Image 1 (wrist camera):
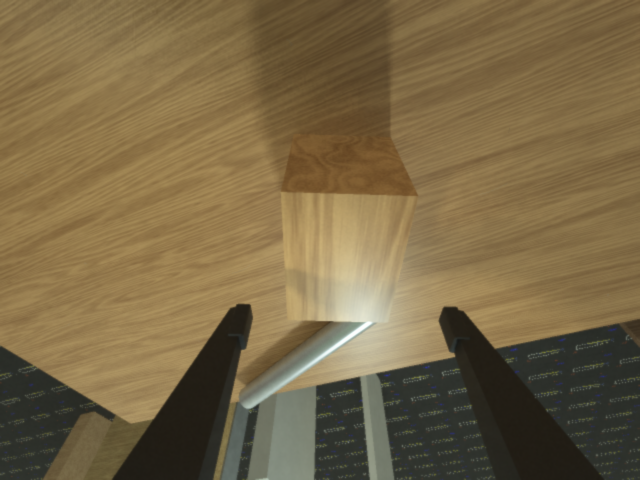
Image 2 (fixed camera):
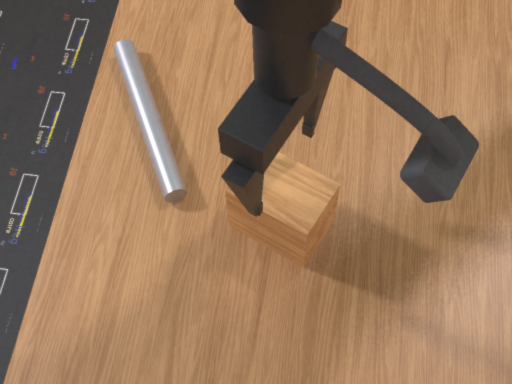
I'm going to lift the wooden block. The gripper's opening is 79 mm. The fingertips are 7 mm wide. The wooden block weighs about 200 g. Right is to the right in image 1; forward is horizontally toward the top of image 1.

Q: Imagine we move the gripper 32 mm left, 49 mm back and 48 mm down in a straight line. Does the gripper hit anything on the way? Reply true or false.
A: true
